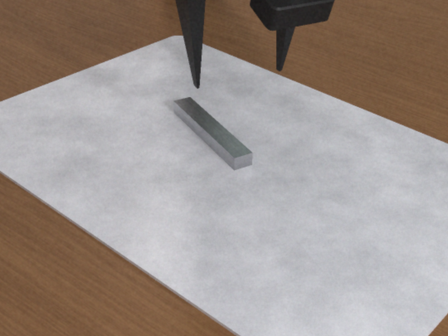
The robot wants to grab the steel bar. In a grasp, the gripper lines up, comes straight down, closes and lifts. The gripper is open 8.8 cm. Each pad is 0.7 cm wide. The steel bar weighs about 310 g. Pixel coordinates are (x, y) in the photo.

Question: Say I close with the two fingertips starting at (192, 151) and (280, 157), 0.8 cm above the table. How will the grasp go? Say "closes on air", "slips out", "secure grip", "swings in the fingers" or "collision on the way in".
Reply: swings in the fingers
